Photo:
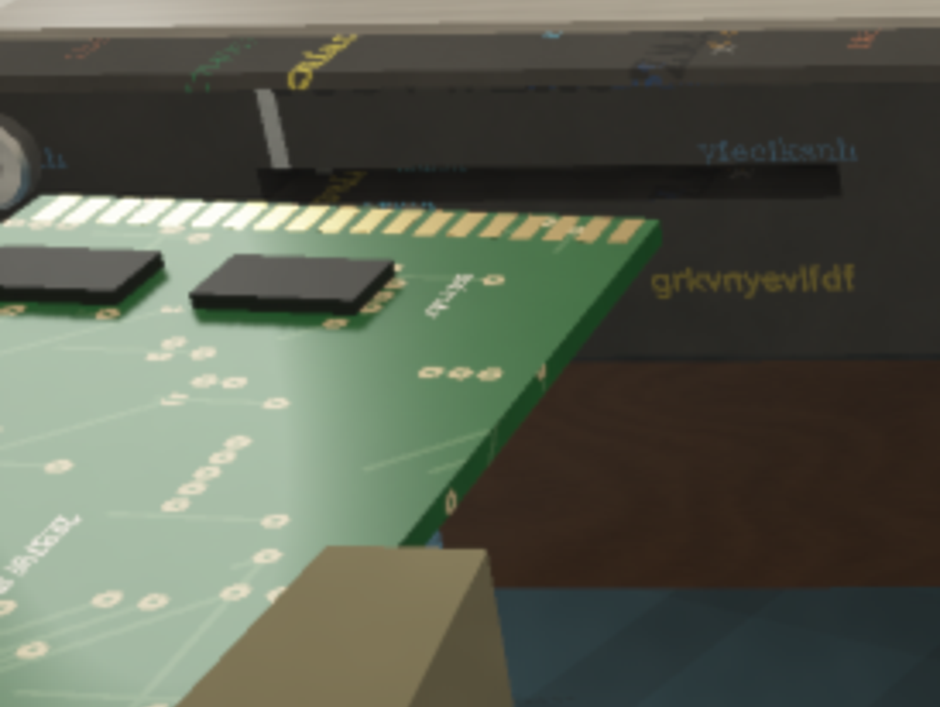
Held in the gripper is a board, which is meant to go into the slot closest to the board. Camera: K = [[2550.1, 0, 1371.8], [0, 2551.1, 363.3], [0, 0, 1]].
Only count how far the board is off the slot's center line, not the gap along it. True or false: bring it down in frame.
True

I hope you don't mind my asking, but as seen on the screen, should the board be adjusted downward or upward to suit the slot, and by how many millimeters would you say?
Downward, 4 mm

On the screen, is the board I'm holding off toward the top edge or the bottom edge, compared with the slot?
top

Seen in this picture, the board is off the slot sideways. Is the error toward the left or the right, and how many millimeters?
Toward the left, 7 mm

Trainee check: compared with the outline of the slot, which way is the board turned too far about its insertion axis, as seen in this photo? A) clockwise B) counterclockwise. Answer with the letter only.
A

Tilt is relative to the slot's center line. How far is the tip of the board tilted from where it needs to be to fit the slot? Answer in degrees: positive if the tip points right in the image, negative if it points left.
+2°

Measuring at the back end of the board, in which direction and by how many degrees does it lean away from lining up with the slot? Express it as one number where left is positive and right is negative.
+2°

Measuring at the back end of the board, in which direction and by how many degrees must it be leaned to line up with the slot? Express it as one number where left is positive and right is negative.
-2°
